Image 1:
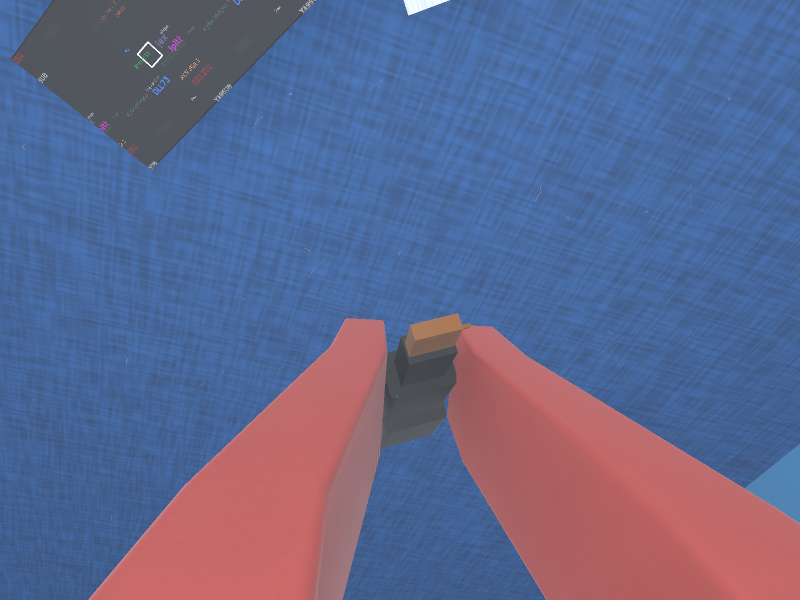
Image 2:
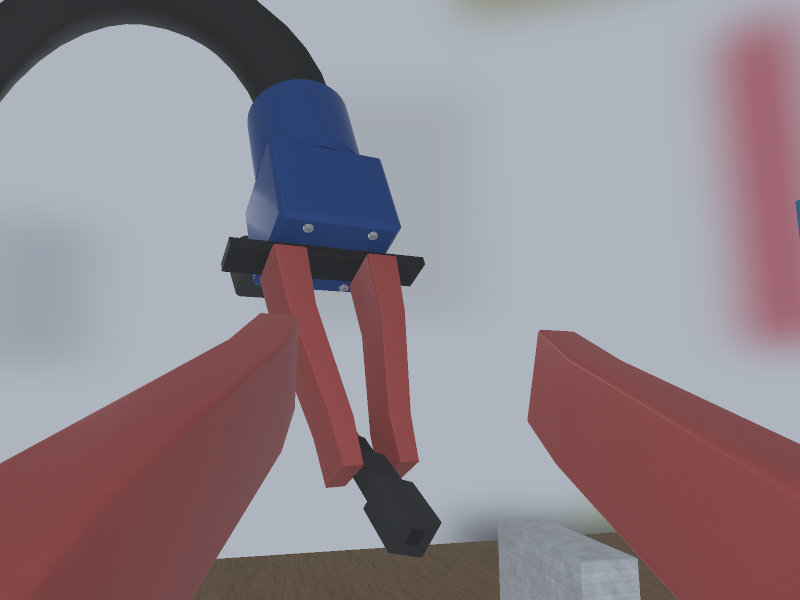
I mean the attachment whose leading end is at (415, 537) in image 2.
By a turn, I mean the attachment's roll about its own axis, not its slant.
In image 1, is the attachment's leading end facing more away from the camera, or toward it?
Away
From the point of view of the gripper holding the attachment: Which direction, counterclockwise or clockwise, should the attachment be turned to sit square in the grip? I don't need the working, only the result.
Clockwise
